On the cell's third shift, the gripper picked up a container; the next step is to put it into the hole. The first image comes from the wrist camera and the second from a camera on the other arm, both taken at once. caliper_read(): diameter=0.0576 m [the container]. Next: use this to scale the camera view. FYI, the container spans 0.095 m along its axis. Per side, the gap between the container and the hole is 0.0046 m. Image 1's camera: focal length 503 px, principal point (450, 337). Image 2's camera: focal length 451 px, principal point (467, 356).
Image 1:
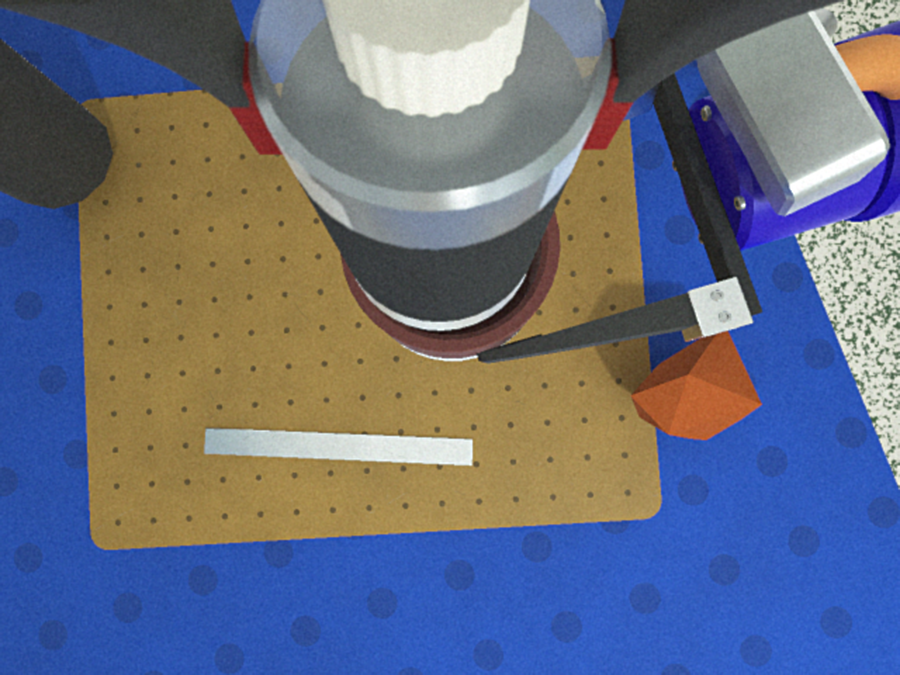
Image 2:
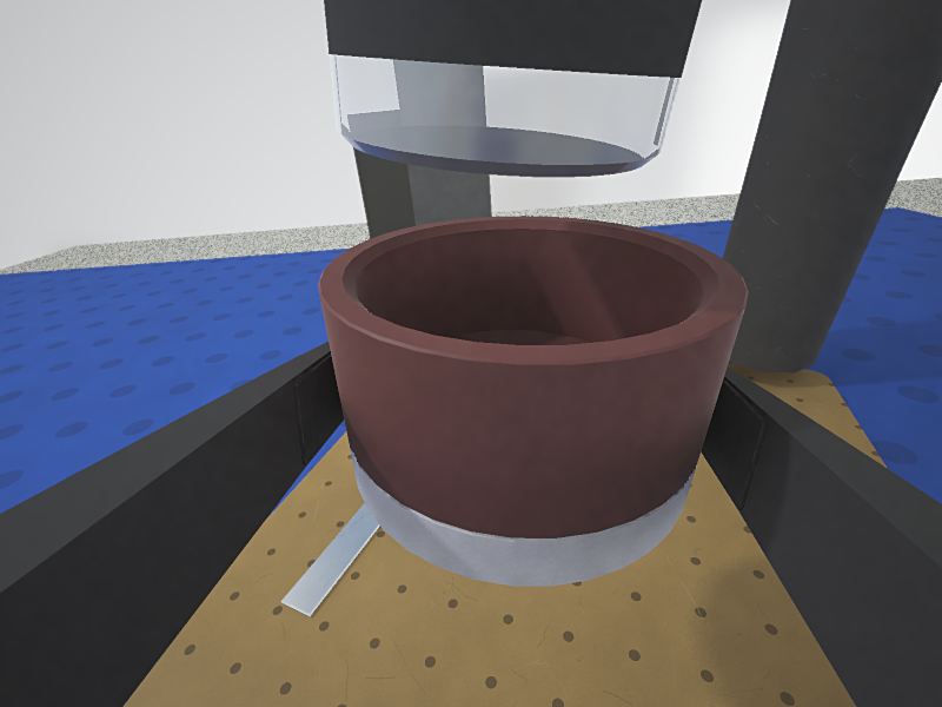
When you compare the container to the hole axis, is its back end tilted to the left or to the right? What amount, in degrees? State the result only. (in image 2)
5° right
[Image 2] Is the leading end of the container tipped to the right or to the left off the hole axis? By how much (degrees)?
5° left
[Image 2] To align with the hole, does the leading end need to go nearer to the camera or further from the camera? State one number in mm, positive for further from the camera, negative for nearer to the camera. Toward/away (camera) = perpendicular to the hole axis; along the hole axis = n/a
-4.4
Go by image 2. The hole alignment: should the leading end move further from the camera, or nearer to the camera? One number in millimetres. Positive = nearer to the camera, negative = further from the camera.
4.4
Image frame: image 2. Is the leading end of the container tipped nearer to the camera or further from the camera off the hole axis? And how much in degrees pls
3° further
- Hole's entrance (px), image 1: (449, 242)
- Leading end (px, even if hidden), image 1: (440, 243)
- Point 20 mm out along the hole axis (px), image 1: (448, 223)
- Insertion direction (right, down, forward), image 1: [0.03, 0.11, 0.99]
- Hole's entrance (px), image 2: (522, 261)
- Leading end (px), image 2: (496, 144)
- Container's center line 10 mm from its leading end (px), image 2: (501, 82)
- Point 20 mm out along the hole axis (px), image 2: (527, 152)
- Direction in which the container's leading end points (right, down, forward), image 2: [-0.06, 0.83, 0.55]
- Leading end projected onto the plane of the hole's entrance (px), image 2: (495, 254)
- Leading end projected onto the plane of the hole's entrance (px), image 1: (442, 260)
